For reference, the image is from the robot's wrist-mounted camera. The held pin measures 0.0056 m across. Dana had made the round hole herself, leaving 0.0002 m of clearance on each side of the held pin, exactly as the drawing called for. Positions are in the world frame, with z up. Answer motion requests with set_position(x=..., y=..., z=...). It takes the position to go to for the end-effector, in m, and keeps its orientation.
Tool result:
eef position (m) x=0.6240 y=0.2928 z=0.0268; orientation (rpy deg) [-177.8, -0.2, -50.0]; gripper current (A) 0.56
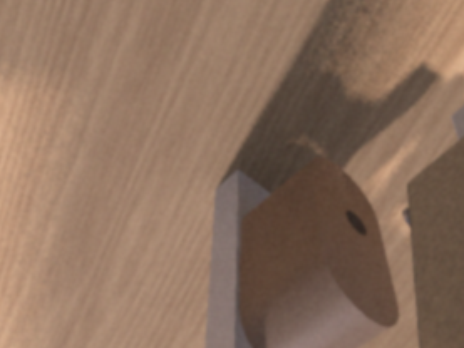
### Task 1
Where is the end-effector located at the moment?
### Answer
x=0.6240 y=0.2928 z=0.0268
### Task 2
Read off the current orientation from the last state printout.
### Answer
[-177.8, -0.2, -50.0]
